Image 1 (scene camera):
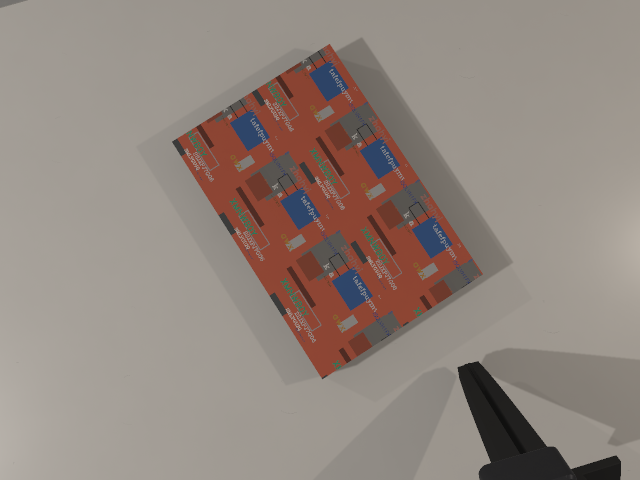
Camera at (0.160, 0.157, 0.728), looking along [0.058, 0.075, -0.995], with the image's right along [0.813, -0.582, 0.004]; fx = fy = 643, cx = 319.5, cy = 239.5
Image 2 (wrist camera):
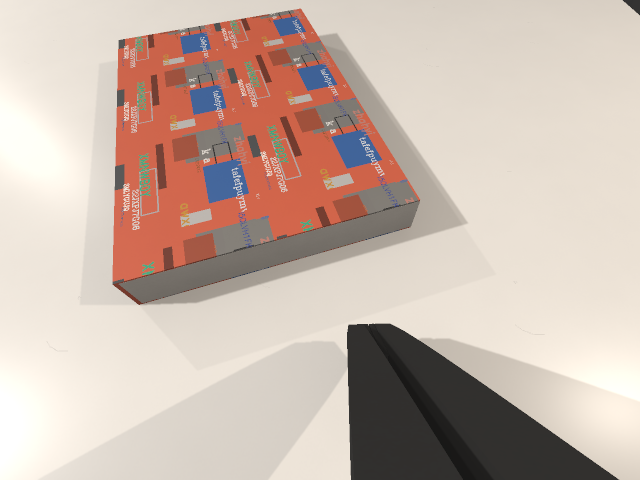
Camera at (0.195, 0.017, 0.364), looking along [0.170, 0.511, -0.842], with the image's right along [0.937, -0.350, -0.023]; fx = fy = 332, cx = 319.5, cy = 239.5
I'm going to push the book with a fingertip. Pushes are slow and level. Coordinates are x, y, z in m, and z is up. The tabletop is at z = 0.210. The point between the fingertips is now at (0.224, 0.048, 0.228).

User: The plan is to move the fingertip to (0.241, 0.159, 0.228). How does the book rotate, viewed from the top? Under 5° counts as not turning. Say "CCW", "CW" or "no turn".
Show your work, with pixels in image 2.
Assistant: The push goes from (368, 337) to (314, 150).
In image 2, it goes mostly up.
The center of mass is at (240, 118). Projected to the push's height, it's at (238, 110).
The push's line passes right of the center of mass.
Pushing up, right of the center of mass, turns it counterclockwise.
Answer: CCW
